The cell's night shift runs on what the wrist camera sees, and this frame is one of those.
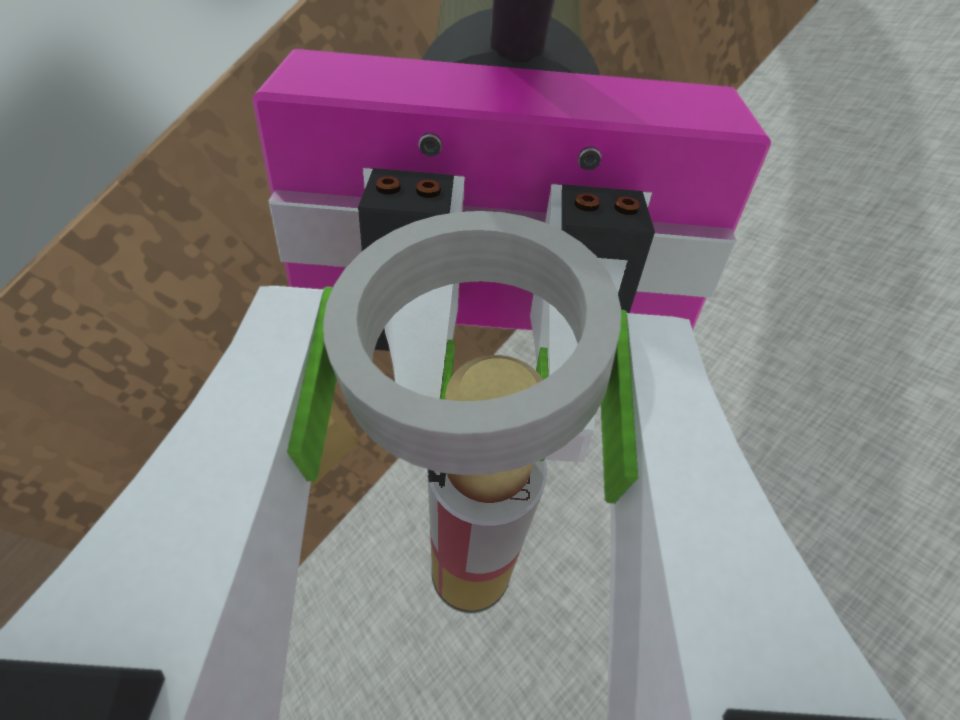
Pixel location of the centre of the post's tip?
(499, 391)
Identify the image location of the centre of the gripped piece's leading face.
(475, 354)
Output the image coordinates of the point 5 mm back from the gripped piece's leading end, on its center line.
(472, 327)
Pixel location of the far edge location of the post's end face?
(502, 358)
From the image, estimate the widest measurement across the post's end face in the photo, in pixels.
80 px
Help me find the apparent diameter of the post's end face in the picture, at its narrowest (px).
68 px
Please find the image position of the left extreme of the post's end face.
(459, 386)
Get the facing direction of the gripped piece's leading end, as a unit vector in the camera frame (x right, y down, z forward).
[0.04, 0.61, 0.79]
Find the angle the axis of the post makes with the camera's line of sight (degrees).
31°
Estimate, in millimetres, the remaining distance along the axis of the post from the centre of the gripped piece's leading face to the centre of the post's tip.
17.1 mm
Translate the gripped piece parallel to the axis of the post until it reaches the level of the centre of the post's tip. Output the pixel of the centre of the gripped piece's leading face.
(469, 423)
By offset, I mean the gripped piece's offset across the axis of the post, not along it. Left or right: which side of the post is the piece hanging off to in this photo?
left
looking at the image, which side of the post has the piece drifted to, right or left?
left
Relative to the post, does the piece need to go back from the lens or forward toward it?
Back from the lens, 5.8 mm.
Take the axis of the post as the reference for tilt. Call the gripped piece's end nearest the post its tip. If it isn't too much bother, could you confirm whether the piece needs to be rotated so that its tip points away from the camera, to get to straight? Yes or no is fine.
Yes
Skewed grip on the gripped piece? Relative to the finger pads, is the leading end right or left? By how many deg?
Right, 6°
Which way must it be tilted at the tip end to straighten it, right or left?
left
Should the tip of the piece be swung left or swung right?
It should be swung left.
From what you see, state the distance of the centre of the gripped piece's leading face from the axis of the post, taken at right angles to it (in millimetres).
6.9 mm
